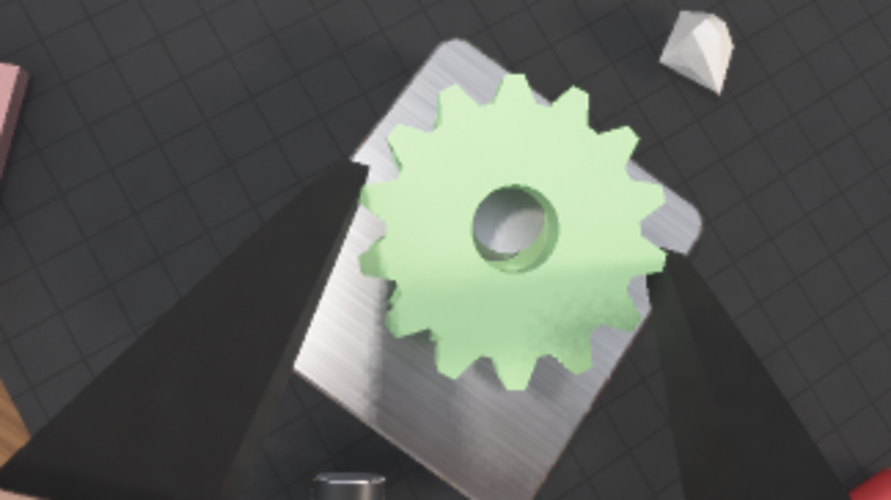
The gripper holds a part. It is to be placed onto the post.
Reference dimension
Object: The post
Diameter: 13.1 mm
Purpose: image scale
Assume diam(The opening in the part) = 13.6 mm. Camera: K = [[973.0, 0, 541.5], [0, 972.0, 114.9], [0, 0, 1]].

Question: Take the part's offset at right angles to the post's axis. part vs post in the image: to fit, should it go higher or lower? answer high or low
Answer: high
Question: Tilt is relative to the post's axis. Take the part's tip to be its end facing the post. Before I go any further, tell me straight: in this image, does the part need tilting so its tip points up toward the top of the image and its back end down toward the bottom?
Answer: No
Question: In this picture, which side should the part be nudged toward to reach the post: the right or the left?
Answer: It should be nudged toward the right.
